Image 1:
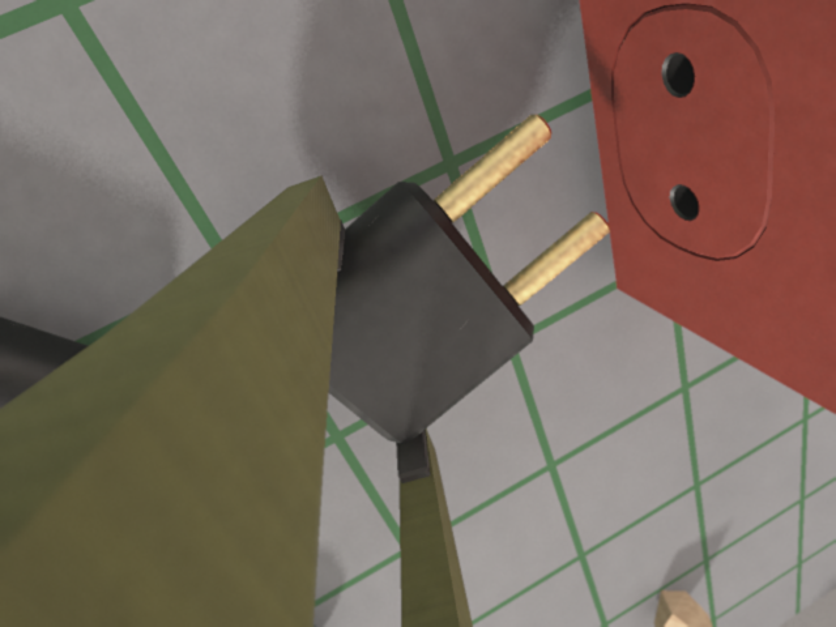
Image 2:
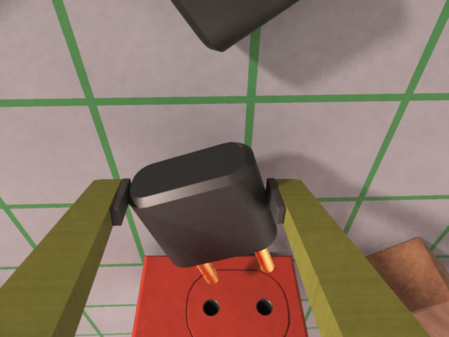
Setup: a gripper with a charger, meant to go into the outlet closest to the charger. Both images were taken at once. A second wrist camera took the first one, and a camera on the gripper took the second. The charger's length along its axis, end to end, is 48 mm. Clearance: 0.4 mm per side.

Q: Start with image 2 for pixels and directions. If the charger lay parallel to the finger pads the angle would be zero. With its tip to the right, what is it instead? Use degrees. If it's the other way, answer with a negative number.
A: 20
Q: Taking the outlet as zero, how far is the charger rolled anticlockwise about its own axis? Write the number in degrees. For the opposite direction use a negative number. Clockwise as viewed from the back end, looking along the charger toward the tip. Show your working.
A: Across its tip, its midline runs from (207, 280) to (274, 266)
Matched to the outlet, that would run from (207, 279) to (274, 266)
So it's rolled about 1° anticlockwise
Final answer: 1
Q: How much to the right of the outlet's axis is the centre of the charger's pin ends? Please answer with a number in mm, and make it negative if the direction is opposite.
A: -1.3
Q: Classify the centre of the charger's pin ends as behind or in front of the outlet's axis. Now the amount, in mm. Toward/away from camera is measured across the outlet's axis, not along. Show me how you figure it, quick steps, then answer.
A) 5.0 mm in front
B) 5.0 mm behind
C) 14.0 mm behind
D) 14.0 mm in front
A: Image 2: tip at (240, 273), outlet at (237, 307)
Image 1: tip at (574, 175), outlet at (681, 143)
Let g be the gap along the axis, d the offset away from image 2's camera, and s the offset to the right in image 2
s ≈ -1.3 mm
In image 2 it looks 10.3 mm out along the axis: 0.39 g + 0.92 d + 0.01 s = 10.3
In image 1 it looks 14.3 mm out along the axis: 0.78 g + 0.48 d - 0.4 s = 14.3
Solving: g = 14.6 mm, d = 5.0 mm
Final answer: B
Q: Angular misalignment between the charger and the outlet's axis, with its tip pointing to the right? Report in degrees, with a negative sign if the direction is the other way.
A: 21
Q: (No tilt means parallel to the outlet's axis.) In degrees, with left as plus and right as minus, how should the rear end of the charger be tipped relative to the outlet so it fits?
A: -21°
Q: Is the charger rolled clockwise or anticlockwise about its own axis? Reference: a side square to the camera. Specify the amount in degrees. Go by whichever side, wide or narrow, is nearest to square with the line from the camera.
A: Clockwise, 19°
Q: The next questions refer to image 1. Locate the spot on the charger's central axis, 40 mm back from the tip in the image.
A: (373, 345)
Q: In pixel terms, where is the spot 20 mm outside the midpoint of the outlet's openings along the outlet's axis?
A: (562, 196)
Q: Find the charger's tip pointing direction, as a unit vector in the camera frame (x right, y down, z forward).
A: [0.76, -0.64, -0.10]
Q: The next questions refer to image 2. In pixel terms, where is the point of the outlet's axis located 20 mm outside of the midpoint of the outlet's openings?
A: (243, 280)
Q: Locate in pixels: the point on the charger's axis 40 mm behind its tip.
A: (198, 192)
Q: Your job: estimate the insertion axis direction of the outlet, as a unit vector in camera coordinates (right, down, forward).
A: [-0.05, 0.72, 0.70]
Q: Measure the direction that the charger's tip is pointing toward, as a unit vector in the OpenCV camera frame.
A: [0.30, 0.73, 0.62]
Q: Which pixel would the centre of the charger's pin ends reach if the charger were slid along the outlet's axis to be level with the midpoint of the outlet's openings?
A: (236, 292)
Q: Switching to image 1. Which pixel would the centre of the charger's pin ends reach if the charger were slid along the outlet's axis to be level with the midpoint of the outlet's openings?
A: (655, 138)
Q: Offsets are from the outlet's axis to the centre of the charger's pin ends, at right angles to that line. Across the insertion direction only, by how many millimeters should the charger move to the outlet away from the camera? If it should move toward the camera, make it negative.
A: -4.8 mm
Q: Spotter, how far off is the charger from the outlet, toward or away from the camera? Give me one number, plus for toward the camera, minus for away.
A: -4.8 mm
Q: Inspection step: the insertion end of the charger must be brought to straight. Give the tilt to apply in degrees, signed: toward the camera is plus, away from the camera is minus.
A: -13°
